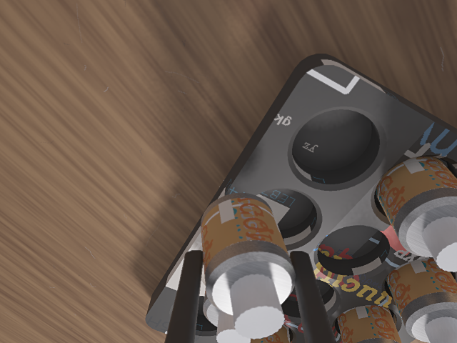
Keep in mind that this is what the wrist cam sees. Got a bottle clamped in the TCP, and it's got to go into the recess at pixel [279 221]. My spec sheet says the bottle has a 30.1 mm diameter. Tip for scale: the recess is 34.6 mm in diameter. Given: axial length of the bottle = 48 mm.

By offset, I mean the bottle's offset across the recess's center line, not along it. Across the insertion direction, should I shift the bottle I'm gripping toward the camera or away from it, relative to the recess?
I should shift it away from the camera.

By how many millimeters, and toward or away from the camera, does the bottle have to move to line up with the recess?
12 mm away from the camera.

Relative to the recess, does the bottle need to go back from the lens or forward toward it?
Back from the lens, 12 mm.

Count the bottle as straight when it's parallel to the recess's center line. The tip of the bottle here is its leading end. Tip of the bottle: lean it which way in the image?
Right

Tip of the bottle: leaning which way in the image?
Left

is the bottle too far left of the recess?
yes

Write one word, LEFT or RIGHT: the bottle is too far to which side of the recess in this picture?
LEFT

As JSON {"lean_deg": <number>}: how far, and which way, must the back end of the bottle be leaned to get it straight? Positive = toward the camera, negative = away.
{"lean_deg": -1.5}
